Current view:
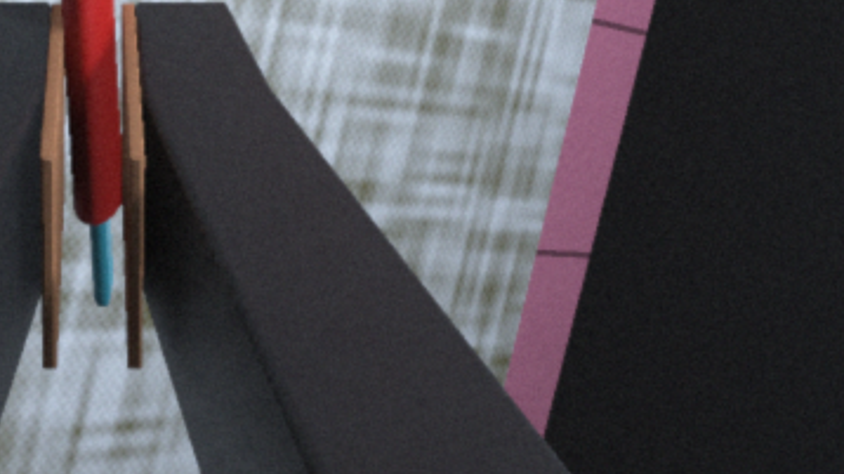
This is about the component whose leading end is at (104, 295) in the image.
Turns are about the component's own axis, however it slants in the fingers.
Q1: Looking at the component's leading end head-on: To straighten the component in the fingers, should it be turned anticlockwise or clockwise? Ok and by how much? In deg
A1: 6 deg clockwise

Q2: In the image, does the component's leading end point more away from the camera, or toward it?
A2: Away
